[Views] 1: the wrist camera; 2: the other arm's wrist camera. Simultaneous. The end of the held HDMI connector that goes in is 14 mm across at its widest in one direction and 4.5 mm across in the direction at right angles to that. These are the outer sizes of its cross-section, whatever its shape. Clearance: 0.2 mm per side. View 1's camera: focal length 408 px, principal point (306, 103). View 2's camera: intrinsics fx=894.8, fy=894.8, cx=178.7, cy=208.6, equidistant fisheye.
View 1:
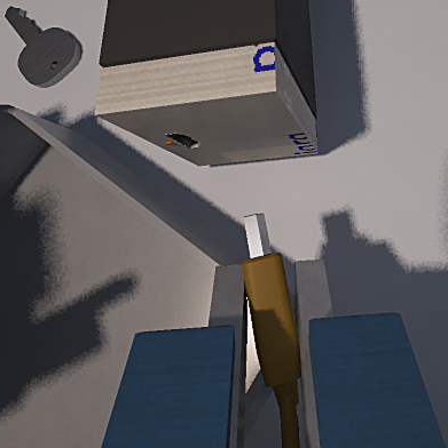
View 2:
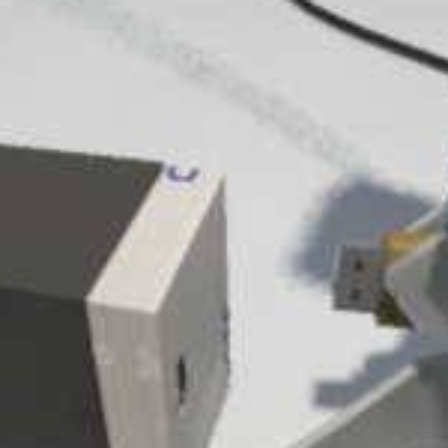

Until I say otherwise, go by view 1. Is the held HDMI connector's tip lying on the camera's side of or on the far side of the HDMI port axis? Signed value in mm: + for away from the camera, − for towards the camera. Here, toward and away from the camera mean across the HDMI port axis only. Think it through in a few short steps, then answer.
View 1: tip at (254, 217), HDMI port at (186, 140)
View 2: tip at (335, 273), HDMI port at (182, 384)
Let g be the gap along the axis, d the offset away from view 1's camera, and s the offset to the right in view 1
s ≈ 18.0 mm
In view 1 it looks 17.5 mm out along the axis: 0.96 g + 0.29 d - 0.02 s = 17.5
In view 2 it looks -26.7 mm across the axis (down is positive): 0.91 d - 0.42 s = -26.7
Solving: g = 25.0 mm, d = -21.0 mm
Answer: -21.0
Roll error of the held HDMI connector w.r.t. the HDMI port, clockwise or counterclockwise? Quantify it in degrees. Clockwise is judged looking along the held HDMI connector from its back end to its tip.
clockwise, 16 deg
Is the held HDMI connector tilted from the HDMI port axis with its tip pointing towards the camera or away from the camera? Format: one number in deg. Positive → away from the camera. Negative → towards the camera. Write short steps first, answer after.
If it were straight, the held HDMI connector would be seen about 84° from end-on
It's seen about 85° from end-on
Its back end leans 85 - 84 = 1° away from the camera, so its tip points towards the camera
Answer: -1
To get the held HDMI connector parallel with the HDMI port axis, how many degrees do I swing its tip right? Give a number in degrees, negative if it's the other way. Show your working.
Tip at (254, 217)
30 mm back along its center line: (280, 360)
If it were straight, that would be at (256, 365)
The difference has a component of 24.6 px right
At about 4.79 px/mm, that's 24.6 / 4.79 = 5.1 mm
Its back end leans asin(5.1 / 30) = 10° that way, so its tip points left
Answer: 10
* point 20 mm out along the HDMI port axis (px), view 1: (182, 210)
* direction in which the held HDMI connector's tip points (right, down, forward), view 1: [-0.22, -0.92, 0.33]
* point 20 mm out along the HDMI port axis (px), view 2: (283, 402)
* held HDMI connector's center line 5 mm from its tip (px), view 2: (360, 276)
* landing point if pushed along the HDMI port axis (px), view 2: (214, 257)
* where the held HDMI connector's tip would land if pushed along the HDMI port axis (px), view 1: (253, 117)
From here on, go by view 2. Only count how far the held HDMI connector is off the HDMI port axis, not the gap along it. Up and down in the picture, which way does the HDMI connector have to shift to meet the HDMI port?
Down
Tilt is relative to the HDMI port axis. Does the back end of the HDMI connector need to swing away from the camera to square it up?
No
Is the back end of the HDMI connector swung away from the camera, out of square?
Yes
